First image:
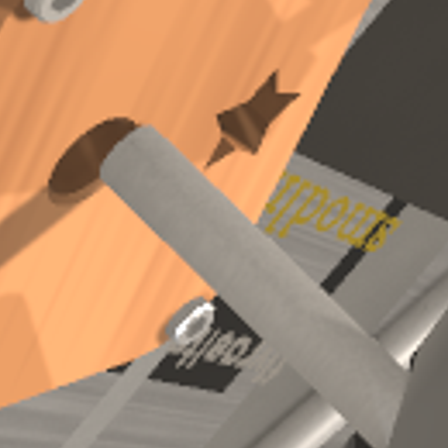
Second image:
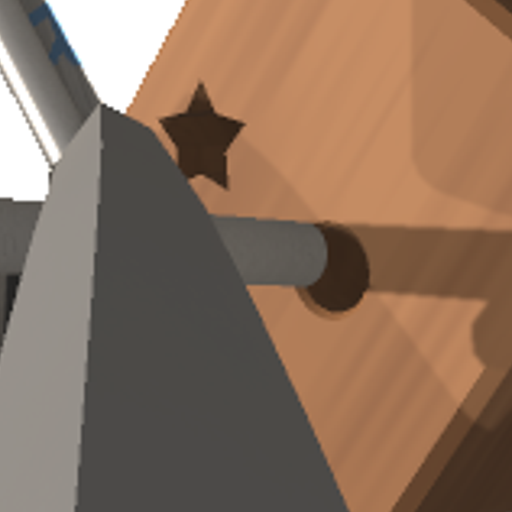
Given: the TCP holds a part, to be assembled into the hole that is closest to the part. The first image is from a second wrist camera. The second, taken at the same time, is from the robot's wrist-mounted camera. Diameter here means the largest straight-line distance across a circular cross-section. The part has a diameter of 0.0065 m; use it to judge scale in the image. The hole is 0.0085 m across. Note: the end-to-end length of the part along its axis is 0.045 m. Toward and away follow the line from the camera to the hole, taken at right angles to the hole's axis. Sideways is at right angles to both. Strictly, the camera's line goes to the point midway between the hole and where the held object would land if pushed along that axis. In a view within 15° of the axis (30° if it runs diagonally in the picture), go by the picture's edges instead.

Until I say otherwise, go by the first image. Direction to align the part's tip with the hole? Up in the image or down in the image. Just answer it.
down
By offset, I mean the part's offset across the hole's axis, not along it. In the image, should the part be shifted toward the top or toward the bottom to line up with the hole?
Toward the bottom
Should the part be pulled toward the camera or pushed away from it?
pulled
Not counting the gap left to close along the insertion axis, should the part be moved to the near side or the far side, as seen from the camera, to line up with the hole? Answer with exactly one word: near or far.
near
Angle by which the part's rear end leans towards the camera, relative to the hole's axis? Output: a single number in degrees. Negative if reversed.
-7.5
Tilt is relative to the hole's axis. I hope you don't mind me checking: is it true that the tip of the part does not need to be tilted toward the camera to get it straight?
Yes
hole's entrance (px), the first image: (93, 161)
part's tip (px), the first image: (127, 152)
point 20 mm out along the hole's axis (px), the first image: (245, 311)
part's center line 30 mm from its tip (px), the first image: (368, 387)
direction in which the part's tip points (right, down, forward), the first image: [-0.72, -0.65, 0.25]
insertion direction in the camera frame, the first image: [-0.70, -0.61, 0.37]
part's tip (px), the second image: (301, 254)
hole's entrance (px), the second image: (330, 270)
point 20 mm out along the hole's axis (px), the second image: (199, 290)
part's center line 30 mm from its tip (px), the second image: (89, 240)
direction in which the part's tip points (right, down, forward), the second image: [0.70, 0.15, 0.70]
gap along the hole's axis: 0.6 mm
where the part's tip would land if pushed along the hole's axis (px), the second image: (305, 253)
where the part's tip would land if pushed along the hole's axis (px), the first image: (123, 148)
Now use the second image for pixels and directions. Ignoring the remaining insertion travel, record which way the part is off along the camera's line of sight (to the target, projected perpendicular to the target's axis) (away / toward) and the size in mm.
Away, 2.8 mm
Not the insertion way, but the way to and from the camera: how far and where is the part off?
2.8 mm too far from the camera
